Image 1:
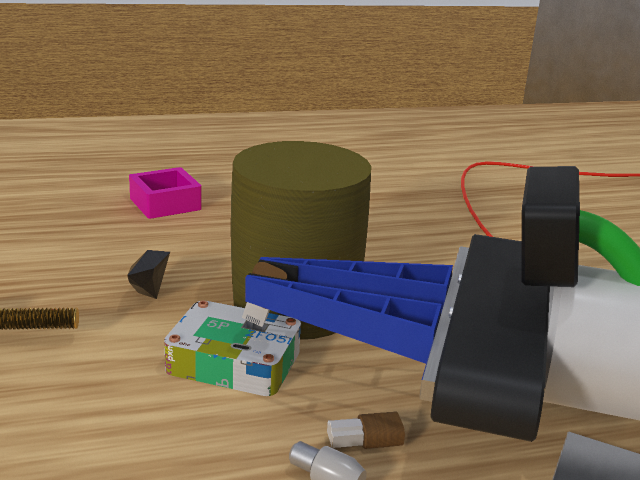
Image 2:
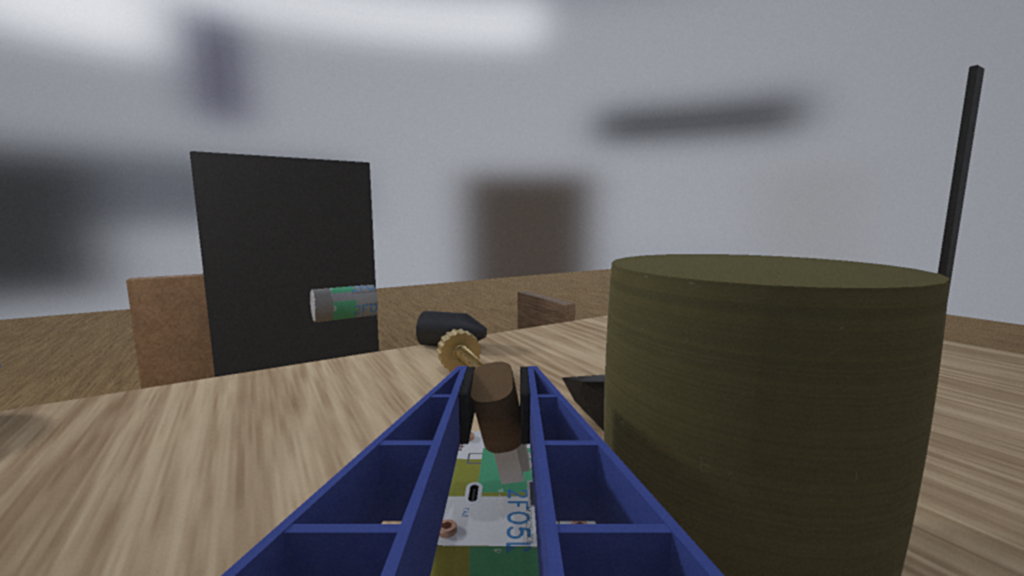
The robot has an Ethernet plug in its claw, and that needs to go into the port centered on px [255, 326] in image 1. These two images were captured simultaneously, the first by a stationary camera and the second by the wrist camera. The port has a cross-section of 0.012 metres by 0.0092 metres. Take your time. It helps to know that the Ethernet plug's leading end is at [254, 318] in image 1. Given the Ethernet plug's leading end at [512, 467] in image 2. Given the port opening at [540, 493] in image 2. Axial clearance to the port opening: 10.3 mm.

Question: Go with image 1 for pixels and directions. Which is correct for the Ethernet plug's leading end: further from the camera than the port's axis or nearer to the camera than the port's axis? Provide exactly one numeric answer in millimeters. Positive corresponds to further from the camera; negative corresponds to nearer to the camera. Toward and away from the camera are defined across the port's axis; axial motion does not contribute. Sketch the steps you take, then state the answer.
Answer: Image 1: bottom at [254, 318], port at [255, 326]
Image 2: bottom at [512, 467], port at [540, 493]
Let g be the gap along the axis, d the offset away from image 1's camera, and s the offset to the right in image 1
s ≈ -0.7 mm
In image 1 it looks 3.8 mm out along the axis: 0.85 g + 0.53 d = 3.8
In image 2 it looks -8.9 mm across the axis (right is positive): 0.92 d + 0.39 s = -8.9
Solving: g = 10.3 mm, d = -9.4 mm
Answer: -9.4
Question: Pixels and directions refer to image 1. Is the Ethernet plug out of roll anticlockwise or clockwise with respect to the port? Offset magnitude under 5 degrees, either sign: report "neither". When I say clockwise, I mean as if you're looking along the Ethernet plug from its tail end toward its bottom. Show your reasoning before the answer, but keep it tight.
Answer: Across its bottom, its midline runs from [244, 314] to [264, 323]
Matched to the port, that would run from [244, 314] to [264, 323]
So it's rolled about 0°
Answer: neither
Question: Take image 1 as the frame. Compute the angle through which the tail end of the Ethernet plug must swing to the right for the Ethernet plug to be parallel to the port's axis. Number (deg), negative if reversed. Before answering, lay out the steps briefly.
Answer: Bottom at [254, 318]
30 mm back along its center line: [268, 278]
If it were straight, that would be at [255, 267]
The difference has a component of 13.2 px to the right
At about 2.0 px/mm, that's 13.2 / 2.0 = 6.6 mm
Its tail end leans asin(6.6 / 30) = 13° that way, so its bottom points to the left
Answer: -13
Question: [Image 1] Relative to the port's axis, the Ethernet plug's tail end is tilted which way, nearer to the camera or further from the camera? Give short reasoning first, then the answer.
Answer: If it were straight, the Ethernet plug would be seen about 59° from end-on
It's seen about 45° from end-on
Its tail end leans 59 - 45 = 14° nearer to the camera, so its bottom points further from the camera
Answer: Nearer
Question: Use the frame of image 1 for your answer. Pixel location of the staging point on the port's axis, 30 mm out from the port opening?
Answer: [256, 277]
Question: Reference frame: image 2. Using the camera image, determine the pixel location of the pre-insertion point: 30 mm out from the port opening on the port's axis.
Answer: [541, 404]
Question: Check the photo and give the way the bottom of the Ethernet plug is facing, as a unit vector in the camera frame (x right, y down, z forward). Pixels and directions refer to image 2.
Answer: [0.17, 0.89, 0.43]
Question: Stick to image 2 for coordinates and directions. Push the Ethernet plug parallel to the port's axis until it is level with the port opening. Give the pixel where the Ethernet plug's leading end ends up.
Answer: [512, 497]
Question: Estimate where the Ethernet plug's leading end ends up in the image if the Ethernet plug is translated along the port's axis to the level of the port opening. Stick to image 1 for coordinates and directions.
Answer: [253, 335]
